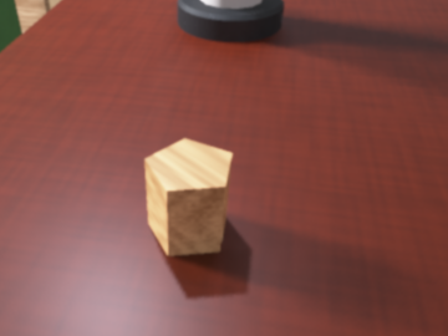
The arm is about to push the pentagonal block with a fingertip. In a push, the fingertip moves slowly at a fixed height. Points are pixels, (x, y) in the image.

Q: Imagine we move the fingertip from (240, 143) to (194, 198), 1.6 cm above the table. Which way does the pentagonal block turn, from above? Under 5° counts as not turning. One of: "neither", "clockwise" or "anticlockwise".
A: neither
